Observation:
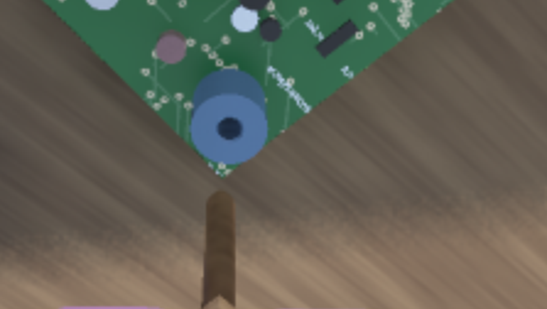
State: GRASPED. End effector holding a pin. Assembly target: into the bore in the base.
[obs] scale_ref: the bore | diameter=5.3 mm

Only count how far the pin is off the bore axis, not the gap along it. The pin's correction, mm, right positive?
1.6 mm
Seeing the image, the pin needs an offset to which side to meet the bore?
The right
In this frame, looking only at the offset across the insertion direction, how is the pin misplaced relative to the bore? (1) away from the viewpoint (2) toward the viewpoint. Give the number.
2
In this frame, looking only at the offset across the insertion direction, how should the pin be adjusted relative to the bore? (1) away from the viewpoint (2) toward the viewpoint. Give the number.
1
